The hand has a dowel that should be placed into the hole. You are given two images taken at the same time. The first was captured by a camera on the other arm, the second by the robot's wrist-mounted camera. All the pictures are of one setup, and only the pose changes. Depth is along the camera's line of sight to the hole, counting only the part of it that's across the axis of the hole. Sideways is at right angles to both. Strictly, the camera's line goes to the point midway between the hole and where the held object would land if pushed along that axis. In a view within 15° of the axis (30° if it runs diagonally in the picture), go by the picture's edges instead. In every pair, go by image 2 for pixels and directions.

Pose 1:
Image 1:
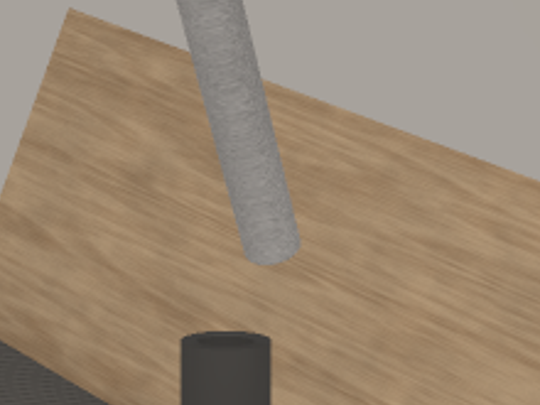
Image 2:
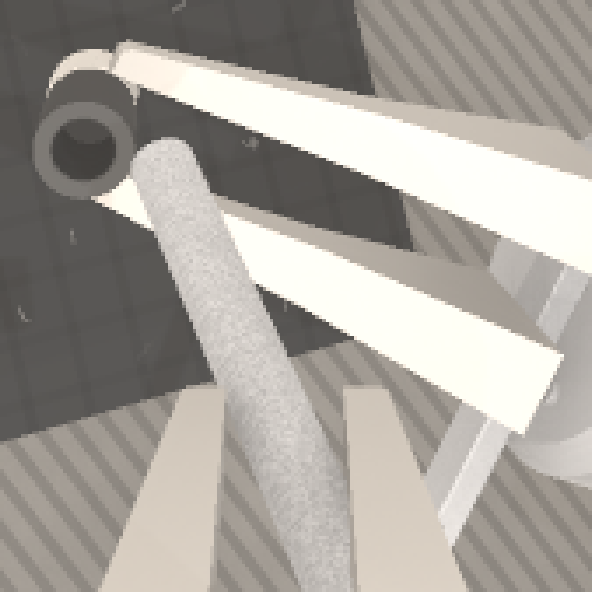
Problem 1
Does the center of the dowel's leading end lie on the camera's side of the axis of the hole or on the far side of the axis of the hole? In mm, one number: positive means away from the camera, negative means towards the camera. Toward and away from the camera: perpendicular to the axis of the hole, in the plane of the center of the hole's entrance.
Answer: -3.8
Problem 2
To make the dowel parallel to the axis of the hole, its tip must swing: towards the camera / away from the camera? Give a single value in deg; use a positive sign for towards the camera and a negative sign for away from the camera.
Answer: -22
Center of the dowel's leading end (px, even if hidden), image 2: (161, 162)
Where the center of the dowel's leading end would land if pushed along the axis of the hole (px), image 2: (161, 130)
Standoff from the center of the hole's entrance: 15.7 mm

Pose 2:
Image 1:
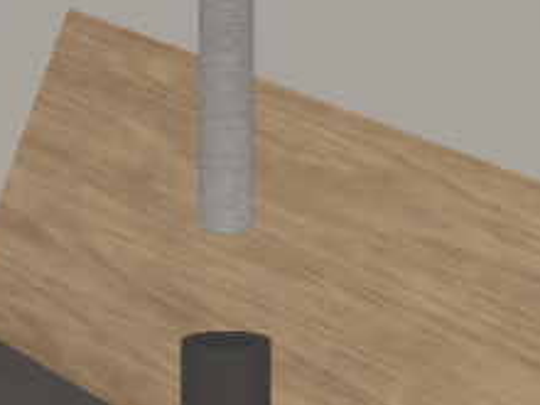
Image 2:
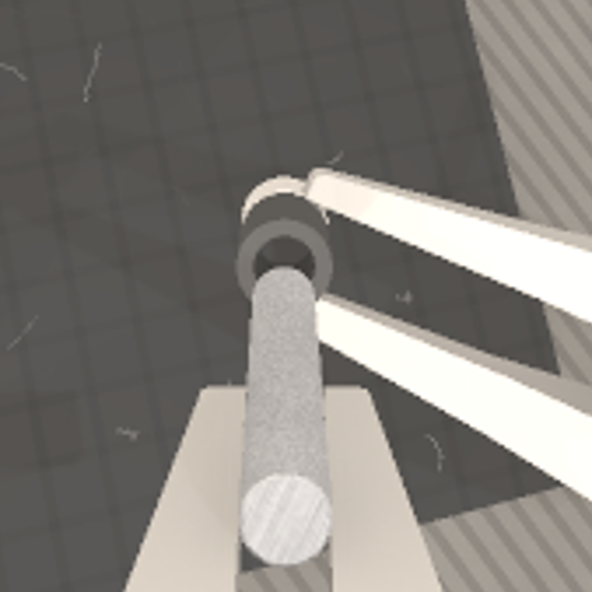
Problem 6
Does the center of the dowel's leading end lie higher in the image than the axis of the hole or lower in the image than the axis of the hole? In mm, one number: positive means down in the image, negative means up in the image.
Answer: 0.0
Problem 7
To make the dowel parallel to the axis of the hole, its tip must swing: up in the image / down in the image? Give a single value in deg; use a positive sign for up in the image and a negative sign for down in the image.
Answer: 0
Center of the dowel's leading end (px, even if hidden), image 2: (283, 297)
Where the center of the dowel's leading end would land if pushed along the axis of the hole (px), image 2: (283, 266)
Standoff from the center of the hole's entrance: 17.5 mm

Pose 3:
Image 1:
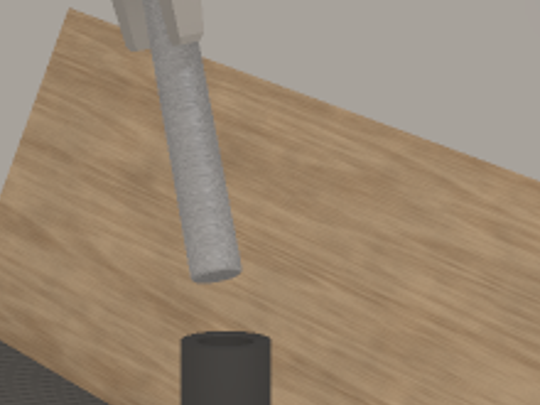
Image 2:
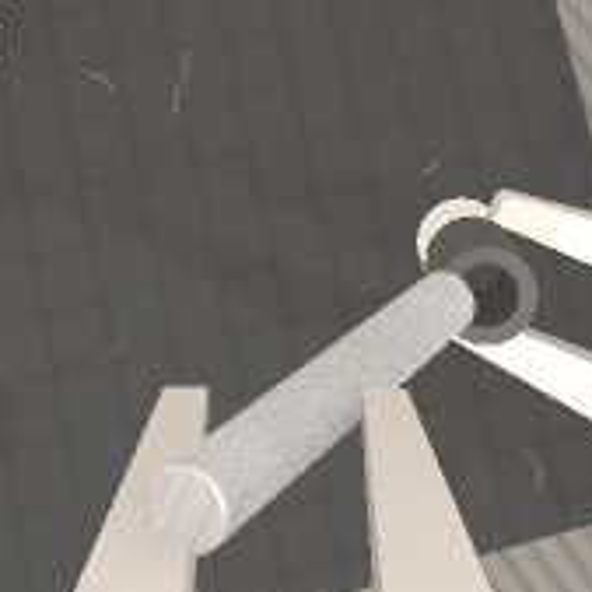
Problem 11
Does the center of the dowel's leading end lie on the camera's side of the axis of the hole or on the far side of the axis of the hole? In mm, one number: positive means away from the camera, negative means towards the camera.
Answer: -4.3
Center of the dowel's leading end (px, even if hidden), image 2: (445, 302)
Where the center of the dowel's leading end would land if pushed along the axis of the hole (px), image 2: (438, 285)
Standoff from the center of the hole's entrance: 9.3 mm
